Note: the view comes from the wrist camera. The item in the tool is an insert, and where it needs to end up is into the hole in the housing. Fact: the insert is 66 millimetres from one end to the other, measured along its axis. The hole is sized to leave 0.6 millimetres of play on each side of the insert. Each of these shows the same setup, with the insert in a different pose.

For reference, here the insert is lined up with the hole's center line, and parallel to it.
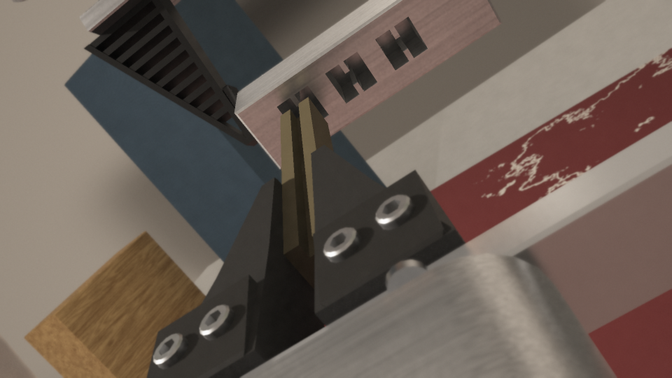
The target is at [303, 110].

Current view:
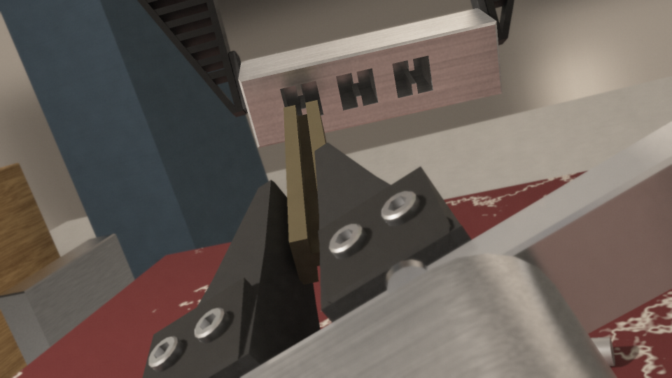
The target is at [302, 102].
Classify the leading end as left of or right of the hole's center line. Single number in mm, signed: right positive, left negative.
0
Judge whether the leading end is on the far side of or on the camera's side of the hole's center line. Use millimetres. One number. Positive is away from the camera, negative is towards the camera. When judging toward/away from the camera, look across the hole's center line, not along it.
0
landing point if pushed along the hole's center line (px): [302, 103]
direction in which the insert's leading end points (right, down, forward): [-0.09, -0.45, 0.89]

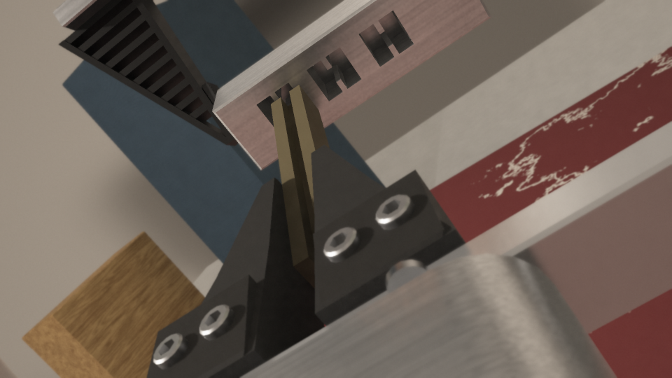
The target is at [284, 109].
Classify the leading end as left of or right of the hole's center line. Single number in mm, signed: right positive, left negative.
+3
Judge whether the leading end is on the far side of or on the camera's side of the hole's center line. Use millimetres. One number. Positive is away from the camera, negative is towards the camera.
-1
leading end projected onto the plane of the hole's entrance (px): [294, 106]
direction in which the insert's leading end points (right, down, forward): [-0.14, -0.53, 0.84]

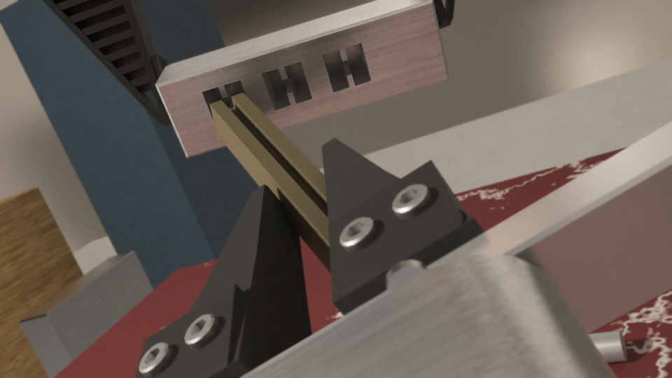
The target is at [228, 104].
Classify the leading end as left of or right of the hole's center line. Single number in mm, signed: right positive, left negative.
+1
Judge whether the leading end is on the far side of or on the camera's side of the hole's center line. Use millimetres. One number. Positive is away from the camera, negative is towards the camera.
+1
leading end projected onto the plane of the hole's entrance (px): [230, 110]
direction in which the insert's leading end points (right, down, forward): [-0.49, -0.50, 0.71]

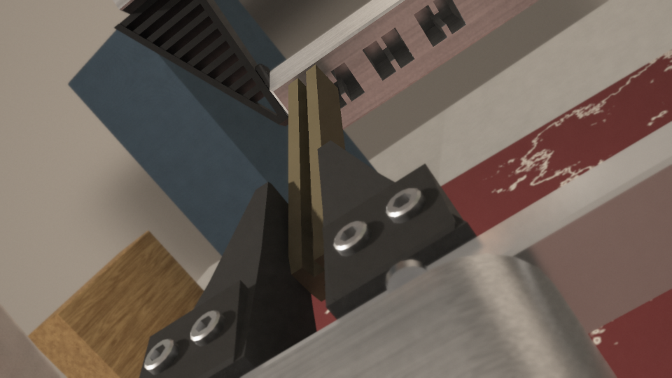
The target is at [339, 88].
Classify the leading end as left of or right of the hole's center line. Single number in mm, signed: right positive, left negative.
-6
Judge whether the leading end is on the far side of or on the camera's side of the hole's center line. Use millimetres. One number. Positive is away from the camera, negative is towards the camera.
-4
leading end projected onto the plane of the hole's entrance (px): [311, 78]
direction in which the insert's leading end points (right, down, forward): [-0.06, -0.63, 0.78]

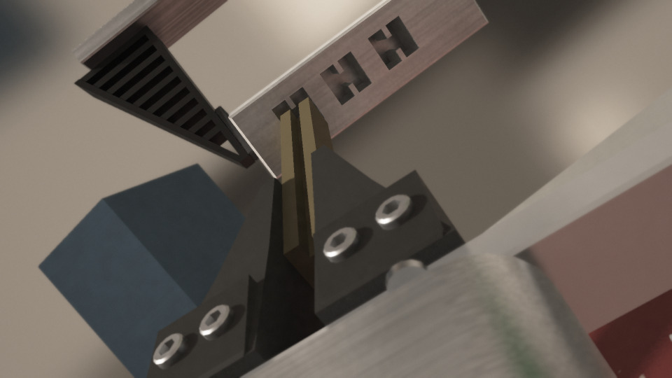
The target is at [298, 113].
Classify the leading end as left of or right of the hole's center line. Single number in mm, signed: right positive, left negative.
+1
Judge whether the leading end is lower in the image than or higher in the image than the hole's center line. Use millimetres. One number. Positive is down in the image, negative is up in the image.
+1
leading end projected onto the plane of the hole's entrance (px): [303, 118]
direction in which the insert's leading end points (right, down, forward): [-0.09, -0.45, 0.89]

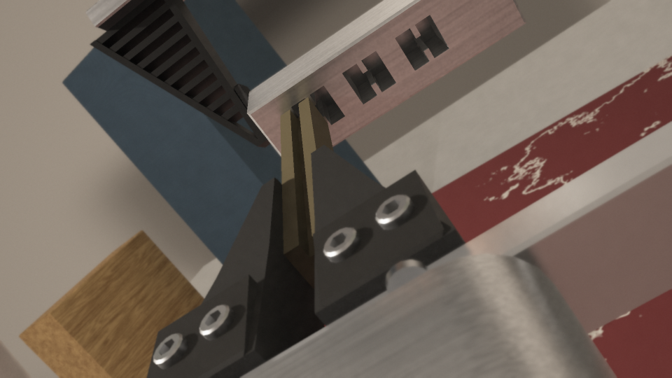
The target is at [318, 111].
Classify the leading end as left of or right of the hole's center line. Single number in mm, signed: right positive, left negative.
-4
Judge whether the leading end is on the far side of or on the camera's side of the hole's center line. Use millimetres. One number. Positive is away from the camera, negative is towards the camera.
+2
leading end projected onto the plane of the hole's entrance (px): [304, 119]
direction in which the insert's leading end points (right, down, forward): [-0.09, -0.45, 0.89]

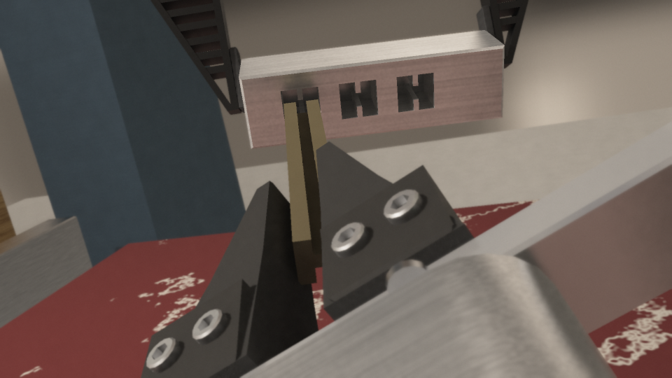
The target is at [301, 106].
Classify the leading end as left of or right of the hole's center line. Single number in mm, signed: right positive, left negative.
0
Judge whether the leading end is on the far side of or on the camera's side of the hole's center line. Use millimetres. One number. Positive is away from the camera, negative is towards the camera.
0
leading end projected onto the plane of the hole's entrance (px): [301, 106]
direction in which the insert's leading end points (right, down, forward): [-0.09, -0.47, 0.88]
